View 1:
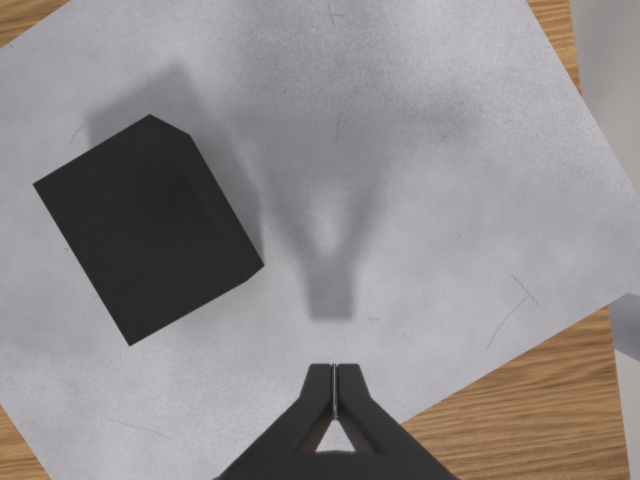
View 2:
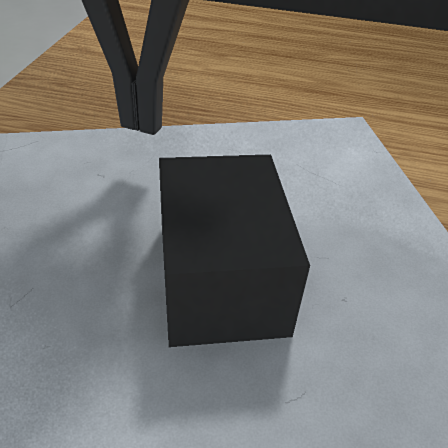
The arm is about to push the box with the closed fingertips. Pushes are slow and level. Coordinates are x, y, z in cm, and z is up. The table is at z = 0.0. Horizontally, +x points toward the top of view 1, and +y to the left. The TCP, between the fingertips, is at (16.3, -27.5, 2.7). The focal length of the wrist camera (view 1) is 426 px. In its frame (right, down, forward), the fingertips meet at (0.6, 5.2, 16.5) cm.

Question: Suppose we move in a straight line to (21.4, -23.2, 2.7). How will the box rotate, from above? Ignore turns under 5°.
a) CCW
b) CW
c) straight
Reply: a

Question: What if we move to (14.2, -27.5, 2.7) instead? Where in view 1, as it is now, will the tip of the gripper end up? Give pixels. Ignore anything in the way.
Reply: (334, 430)
